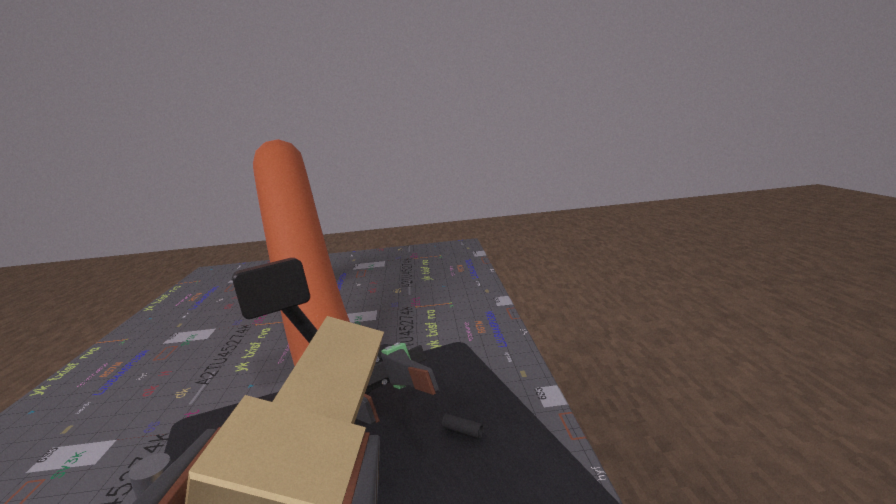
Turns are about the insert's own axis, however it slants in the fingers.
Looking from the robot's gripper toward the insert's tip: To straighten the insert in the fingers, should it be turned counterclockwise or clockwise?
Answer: counterclockwise
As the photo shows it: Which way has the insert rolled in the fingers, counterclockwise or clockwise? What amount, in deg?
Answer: clockwise, 13.4°
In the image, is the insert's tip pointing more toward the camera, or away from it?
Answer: away
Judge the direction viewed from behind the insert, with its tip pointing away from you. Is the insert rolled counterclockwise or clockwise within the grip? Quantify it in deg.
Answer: clockwise, 13.4°
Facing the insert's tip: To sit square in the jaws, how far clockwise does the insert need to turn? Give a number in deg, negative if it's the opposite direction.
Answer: 13.4
